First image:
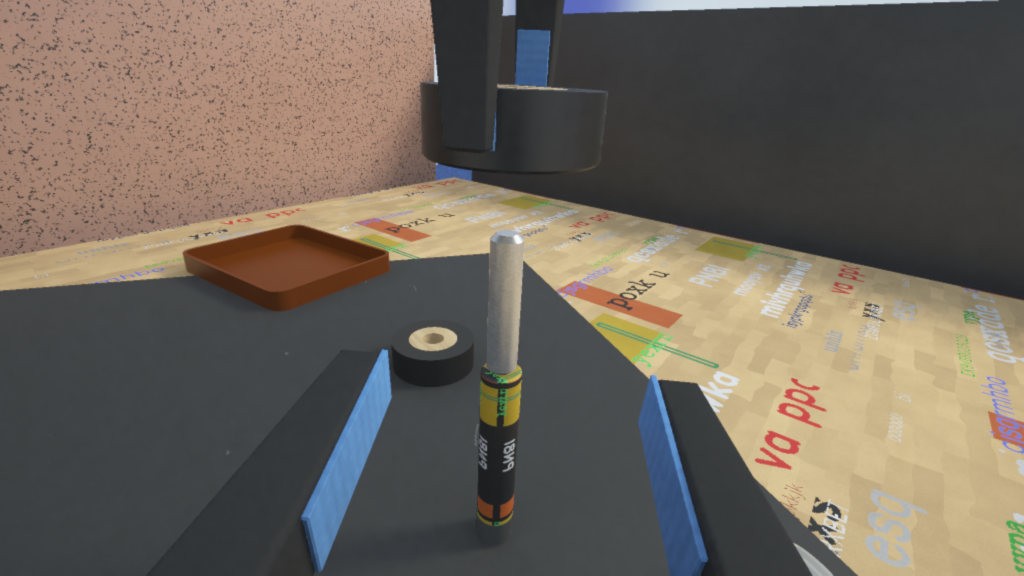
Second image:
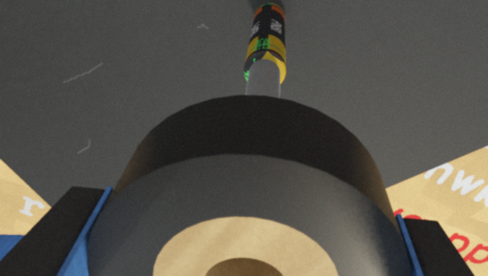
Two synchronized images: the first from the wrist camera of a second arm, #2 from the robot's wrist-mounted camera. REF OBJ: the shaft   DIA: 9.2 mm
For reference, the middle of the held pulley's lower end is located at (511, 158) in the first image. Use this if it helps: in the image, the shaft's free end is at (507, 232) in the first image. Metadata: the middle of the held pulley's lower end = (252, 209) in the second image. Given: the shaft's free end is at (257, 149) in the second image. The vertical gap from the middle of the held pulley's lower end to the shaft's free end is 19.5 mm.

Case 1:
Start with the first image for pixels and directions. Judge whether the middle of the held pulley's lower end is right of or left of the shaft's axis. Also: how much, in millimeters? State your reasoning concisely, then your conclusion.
Leading end at (511, 158), shaft at (507, 232)
Gap along the axis ≈ 19.5 mm
Pushed straight on, it lands at (507, 232)
Its miss has a component of 0.0 px right
Scale that way ≈ 3.75 px/mm
Offset = 0.0 / 3.75 = 0.0 mm
Answer: 0.0 mm
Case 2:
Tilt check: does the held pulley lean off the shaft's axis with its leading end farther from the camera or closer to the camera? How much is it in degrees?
0 deg
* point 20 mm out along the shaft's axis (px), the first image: (511, 156)
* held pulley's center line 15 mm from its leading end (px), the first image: (514, 93)
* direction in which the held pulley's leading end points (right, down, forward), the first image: [-0.05, 0.92, 0.40]
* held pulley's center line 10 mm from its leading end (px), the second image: (248, 252)
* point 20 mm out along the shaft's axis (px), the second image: (252, 211)
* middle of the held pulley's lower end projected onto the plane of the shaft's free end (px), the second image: (257, 149)
